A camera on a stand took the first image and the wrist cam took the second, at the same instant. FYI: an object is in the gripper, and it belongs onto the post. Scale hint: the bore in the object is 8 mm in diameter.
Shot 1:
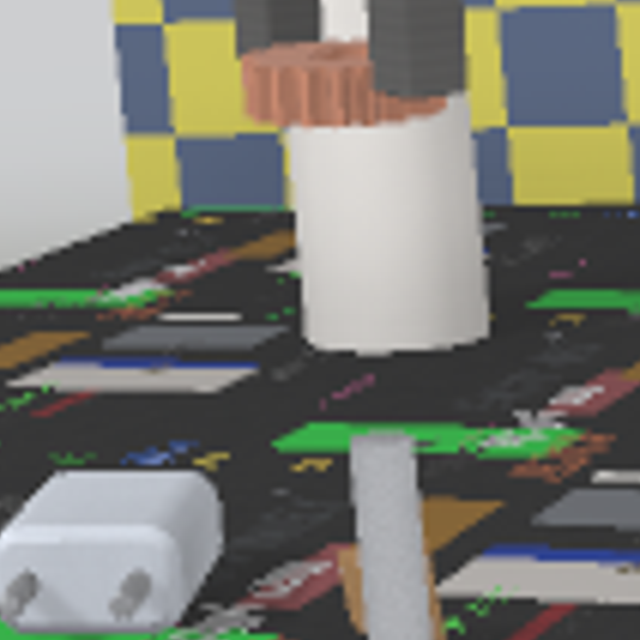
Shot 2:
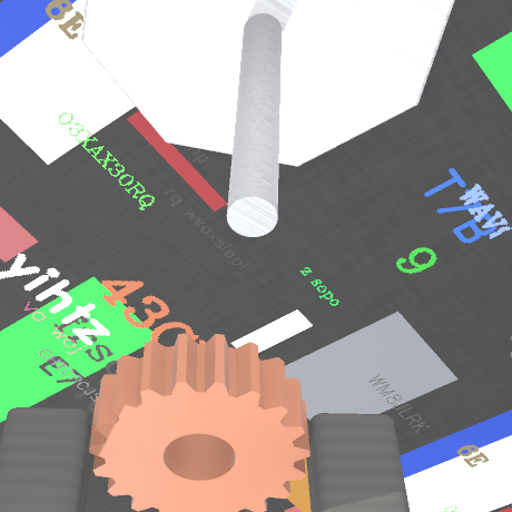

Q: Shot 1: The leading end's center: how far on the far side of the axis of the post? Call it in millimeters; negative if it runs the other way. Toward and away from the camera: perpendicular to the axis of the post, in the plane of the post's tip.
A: 5.2
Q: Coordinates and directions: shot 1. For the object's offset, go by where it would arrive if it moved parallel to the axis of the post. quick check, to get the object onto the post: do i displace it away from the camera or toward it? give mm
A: toward the camera, 5.2 mm
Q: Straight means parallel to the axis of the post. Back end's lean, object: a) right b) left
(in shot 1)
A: a
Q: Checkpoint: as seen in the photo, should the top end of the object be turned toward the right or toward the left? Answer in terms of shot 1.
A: left
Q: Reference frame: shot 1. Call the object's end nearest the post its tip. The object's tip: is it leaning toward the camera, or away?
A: away
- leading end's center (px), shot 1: (345, 111)
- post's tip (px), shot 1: (380, 438)
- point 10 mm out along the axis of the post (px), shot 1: (372, 356)
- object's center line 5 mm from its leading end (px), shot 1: (342, 70)
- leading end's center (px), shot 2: (200, 408)
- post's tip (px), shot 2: (252, 217)
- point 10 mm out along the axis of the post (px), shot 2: (249, 260)
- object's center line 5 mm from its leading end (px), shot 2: (199, 442)
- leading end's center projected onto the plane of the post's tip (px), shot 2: (220, 204)
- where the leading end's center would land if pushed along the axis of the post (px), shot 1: (375, 430)
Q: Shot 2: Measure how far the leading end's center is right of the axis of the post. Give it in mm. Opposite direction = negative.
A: -4.8
